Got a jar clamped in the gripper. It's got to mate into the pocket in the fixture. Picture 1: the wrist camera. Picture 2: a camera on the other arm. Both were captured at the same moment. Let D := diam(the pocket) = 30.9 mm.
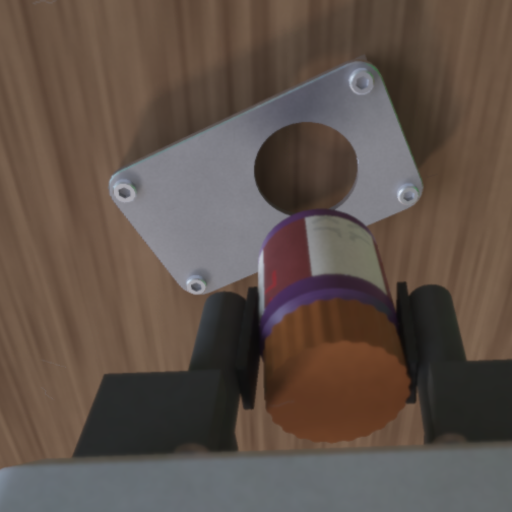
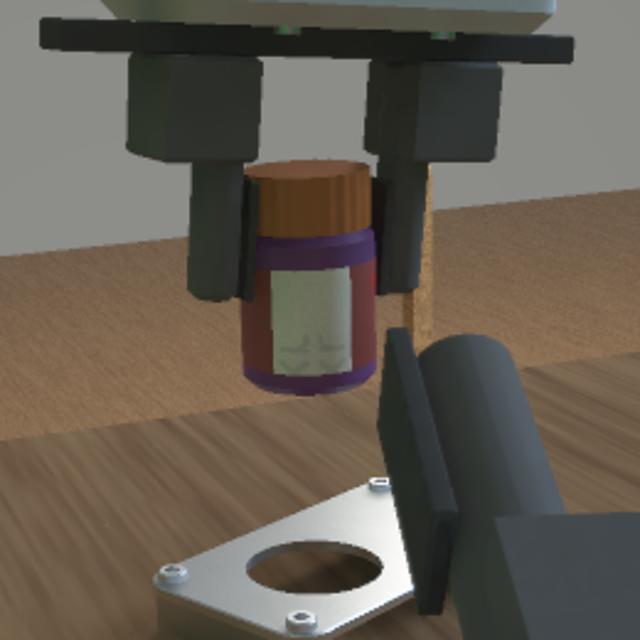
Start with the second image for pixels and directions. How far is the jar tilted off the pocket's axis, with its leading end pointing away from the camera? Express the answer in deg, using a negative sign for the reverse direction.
0

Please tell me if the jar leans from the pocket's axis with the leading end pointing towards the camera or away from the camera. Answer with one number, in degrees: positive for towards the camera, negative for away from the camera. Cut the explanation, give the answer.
0

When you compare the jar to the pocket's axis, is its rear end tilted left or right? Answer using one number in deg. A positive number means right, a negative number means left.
0

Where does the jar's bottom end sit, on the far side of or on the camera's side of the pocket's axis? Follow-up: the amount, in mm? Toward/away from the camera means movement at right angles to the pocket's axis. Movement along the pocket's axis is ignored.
far side, 0.2 mm
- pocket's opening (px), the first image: (306, 172)
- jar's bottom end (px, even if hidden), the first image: (318, 256)
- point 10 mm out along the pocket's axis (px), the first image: (309, 188)
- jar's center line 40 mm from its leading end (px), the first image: (335, 374)
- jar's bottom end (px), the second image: (309, 379)
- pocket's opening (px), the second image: (314, 566)
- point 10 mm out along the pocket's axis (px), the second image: (313, 524)
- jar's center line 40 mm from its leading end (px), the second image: (304, 195)
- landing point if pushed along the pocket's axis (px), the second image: (314, 566)
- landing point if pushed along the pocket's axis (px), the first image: (306, 172)
